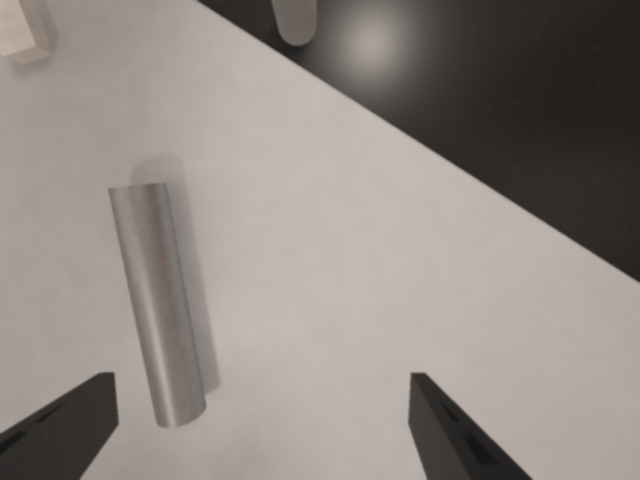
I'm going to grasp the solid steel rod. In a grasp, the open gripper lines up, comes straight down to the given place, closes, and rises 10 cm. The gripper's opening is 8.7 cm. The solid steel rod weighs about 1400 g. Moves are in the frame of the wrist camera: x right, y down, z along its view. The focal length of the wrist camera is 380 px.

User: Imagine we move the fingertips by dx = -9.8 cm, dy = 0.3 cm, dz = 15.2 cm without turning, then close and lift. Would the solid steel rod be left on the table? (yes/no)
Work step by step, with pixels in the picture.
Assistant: Open fingertips: (93, 311) and (218, 311)
Their height above the table: 2.9 cm
Way in: clear.
The fingers overlap it by 0.8 cm from their tips.
They meet a corner or a slope.
That's too steep for friction to hold.
Answer: yes

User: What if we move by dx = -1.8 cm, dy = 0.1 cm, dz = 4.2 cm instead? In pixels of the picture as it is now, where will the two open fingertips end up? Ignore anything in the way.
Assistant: (126, 358) and (340, 358)

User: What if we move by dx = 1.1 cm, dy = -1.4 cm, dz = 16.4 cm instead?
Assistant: (252, 285) and (371, 285)

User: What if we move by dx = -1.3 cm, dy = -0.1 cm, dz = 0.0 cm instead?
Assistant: (71, 396) and (364, 396)

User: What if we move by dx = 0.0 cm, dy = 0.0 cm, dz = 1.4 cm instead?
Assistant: (139, 380) and (399, 380)

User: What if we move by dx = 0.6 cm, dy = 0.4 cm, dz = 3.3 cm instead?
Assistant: (179, 372) and (404, 372)

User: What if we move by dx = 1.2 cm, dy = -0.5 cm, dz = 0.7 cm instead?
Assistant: (167, 372) and (441, 372)

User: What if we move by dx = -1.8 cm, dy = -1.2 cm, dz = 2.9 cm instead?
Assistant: (110, 333) and (344, 334)

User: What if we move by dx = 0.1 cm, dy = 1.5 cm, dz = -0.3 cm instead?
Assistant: (113, 453) and (413, 452)
